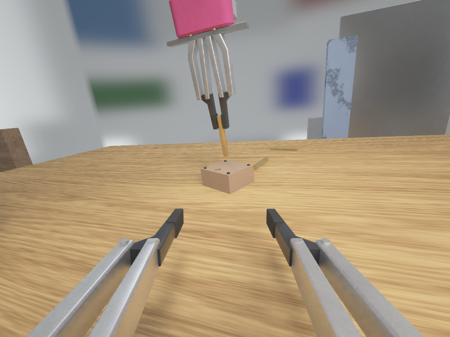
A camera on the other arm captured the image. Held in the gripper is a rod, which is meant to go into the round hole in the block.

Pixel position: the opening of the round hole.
[217, 169]
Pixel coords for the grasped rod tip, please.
[226, 155]
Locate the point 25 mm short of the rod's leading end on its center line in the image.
[224, 142]
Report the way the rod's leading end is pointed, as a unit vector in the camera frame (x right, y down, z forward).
[0.16, 0.84, 0.51]
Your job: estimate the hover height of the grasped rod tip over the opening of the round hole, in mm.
11.1
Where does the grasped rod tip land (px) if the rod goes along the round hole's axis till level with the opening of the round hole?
[226, 161]
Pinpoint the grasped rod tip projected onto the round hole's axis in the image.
[216, 162]
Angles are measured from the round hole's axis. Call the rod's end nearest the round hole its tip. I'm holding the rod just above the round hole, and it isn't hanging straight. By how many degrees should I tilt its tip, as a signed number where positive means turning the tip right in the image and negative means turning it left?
-5°
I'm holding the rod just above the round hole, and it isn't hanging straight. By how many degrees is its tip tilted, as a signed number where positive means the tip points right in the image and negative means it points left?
5°
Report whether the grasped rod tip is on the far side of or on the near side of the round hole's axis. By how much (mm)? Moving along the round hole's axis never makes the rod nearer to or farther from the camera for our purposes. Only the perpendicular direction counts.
Hard to tell from this view: somewhere between 29.0 mm to the far side and 51.0 mm to the far side. A closer look or another angle would help.
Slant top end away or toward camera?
away
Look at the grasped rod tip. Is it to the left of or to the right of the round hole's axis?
right
